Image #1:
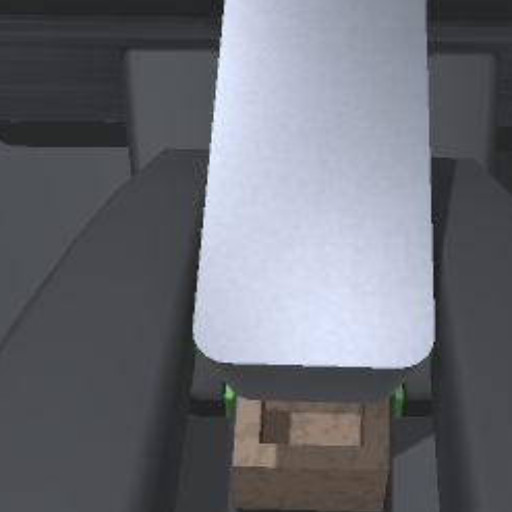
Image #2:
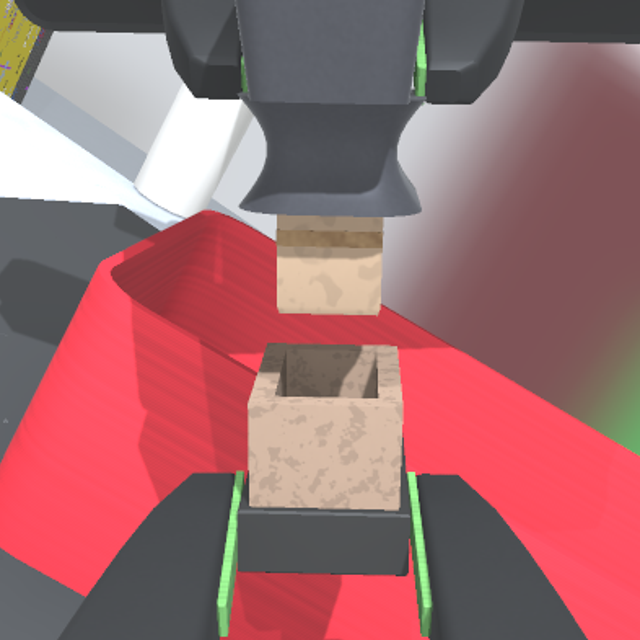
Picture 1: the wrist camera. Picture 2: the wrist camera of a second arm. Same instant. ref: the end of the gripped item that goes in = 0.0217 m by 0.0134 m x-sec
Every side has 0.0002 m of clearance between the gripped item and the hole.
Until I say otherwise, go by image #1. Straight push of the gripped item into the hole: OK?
Yes. It's lined up and straight, so guide it straight in.

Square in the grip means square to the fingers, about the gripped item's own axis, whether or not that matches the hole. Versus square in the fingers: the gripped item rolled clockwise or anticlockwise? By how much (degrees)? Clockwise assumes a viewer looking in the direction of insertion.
0°

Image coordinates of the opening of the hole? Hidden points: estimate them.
(314, 368)

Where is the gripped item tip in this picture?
(314, 328)

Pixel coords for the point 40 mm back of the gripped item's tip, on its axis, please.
(320, 147)

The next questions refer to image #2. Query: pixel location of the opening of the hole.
(329, 372)

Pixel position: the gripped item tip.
(331, 295)

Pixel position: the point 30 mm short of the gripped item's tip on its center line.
(334, 69)

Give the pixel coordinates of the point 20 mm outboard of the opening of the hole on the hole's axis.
(331, 232)

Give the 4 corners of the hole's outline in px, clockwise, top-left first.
(286, 349), (376, 351), (378, 398), (274, 396)

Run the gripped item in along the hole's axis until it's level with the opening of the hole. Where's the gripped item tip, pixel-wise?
(330, 372)

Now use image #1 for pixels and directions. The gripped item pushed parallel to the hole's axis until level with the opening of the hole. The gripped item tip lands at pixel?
(313, 368)

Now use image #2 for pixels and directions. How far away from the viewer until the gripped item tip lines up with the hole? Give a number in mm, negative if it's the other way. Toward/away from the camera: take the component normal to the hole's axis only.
0.0
